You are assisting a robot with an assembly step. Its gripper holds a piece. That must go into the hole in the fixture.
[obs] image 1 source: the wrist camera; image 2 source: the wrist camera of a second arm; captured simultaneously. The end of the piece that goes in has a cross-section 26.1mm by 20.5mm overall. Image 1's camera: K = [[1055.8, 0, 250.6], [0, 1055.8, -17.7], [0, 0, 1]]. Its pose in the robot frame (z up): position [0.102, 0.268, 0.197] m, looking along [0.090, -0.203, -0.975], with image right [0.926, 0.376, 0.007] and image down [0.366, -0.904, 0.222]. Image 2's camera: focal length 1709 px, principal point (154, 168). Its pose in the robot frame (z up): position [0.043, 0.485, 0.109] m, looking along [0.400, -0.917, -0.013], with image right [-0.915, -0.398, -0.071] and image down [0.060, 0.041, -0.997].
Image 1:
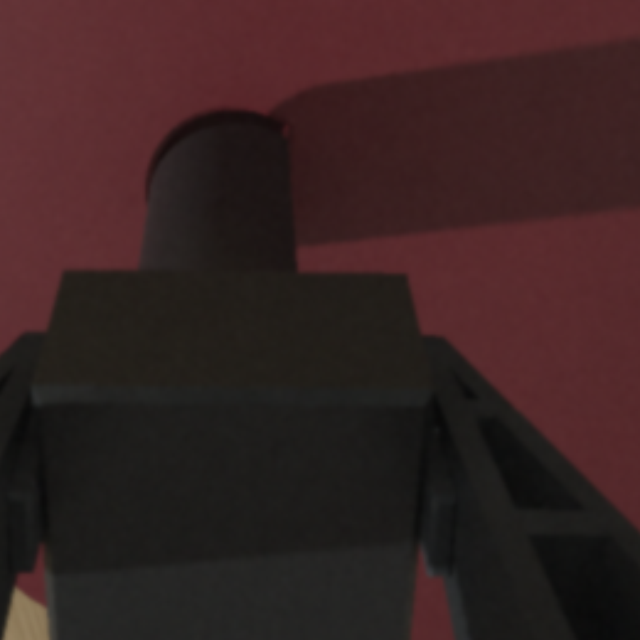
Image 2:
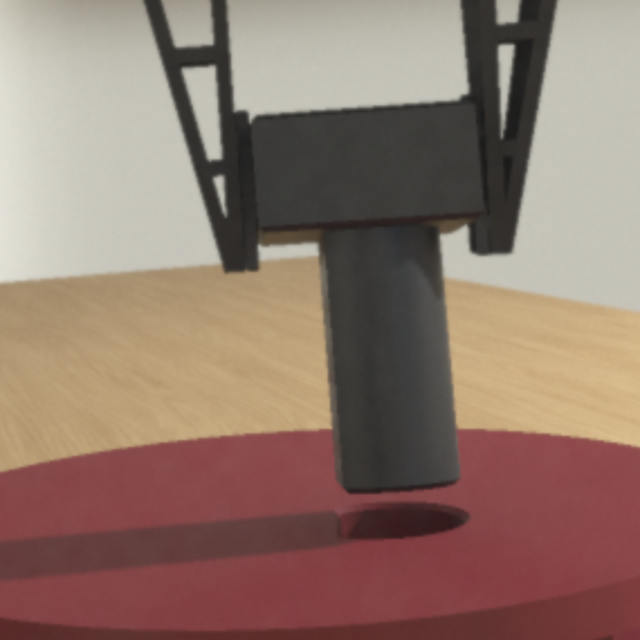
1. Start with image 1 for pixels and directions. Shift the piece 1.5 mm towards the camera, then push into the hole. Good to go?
No. That move goes the wrong way. Swing the piece's tail end 7 degrees towards the camera, pivoting on its tip. Twist it 3 degrees clockwise, as seen from its tail end. Move the piece 1.5 mm away from the camera. Then guide it straight in.
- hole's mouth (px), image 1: (235, 190)
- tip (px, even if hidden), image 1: (236, 197)
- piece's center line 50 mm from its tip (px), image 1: (232, 446)
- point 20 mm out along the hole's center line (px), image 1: (233, 250)
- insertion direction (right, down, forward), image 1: [-0.01, -0.22, 0.98]
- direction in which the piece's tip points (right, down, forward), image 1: [-0.01, -0.34, 0.94]
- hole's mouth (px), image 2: (386, 519)
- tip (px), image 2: (383, 487)
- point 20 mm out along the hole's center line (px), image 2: (378, 403)
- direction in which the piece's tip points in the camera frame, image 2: [0.07, 0.99, -0.11]
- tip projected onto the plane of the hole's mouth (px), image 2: (386, 521)
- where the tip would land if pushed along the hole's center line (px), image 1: (236, 181)

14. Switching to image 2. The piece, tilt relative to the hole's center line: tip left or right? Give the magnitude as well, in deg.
right, 1 degree

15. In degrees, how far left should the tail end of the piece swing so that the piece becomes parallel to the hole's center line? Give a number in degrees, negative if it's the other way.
-1
